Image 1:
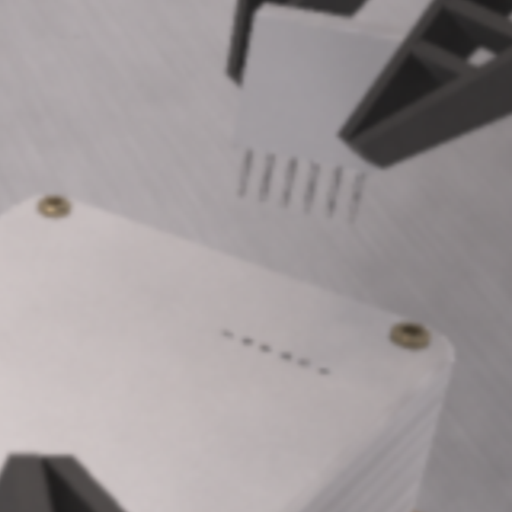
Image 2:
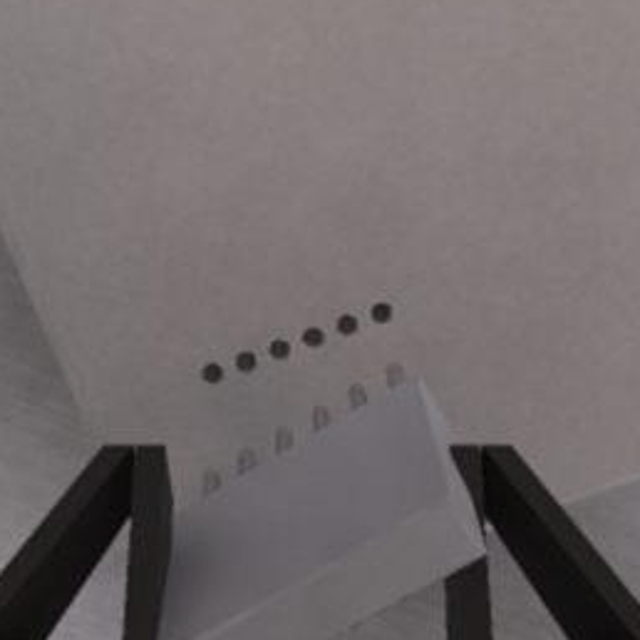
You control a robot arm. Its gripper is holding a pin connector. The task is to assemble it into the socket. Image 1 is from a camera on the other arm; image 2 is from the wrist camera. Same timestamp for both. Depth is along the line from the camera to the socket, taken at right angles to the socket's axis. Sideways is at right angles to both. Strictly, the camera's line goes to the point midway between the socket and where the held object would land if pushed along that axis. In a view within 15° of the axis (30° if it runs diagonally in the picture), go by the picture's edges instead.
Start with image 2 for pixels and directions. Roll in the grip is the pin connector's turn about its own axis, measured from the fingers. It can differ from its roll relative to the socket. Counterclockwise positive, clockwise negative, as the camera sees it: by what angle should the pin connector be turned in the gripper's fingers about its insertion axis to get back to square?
-31.3°
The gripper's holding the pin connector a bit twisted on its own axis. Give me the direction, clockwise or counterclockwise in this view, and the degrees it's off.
Counterclockwise, 31.3°
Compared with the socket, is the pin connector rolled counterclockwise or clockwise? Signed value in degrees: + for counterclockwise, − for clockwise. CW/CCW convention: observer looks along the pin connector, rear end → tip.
10.9
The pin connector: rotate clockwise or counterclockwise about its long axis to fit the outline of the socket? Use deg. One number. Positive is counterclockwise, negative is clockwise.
-10.9
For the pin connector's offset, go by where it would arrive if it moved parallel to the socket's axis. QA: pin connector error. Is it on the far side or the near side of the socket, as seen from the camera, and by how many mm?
Near side, 1.7 mm
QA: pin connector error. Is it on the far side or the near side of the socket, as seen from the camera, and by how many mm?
Near side, 1.7 mm
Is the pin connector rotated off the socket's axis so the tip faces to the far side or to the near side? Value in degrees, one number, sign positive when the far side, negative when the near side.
-1.4
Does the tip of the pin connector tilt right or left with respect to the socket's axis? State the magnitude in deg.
1.4° left
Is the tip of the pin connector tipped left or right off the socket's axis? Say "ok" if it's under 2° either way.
ok
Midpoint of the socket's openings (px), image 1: [276, 351]
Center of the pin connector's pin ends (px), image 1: [295, 207]
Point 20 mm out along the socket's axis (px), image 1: [306, 211]
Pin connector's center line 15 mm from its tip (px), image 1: [319, 91]
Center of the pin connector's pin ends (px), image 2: [301, 424]
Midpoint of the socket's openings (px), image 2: [296, 344]
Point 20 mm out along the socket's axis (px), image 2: [298, 446]
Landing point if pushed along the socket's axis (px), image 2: [299, 320]
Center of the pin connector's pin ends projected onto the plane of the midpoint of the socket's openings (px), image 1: [264, 354]
